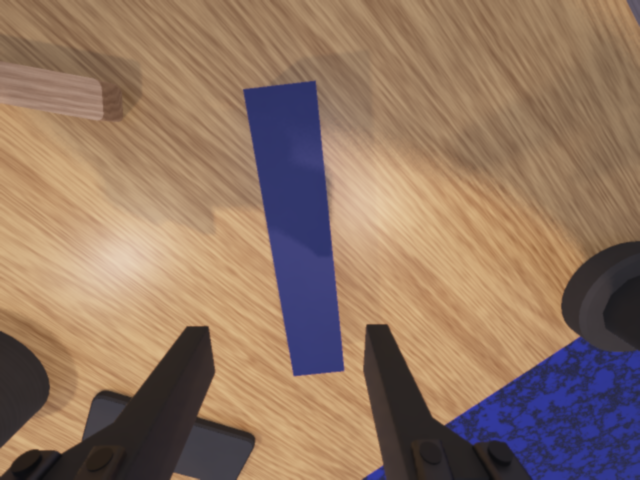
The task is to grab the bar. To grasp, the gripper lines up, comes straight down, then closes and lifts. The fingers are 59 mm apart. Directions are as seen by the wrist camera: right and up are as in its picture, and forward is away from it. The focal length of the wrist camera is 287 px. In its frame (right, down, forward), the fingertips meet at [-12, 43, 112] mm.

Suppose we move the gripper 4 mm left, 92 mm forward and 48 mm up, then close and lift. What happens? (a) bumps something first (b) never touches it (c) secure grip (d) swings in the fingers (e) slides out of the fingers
c

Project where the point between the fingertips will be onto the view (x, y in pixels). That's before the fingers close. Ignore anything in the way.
[297, 232]

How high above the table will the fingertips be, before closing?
8 mm

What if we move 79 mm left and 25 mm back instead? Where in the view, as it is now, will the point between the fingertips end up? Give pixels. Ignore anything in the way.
[17, 381]

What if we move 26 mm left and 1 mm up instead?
[222, 347]

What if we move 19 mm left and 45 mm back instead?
[185, 422]

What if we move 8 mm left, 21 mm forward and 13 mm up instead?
[276, 303]

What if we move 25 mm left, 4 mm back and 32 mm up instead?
[220, 268]

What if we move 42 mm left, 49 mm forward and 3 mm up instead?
[222, 310]

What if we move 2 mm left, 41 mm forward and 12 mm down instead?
[292, 342]
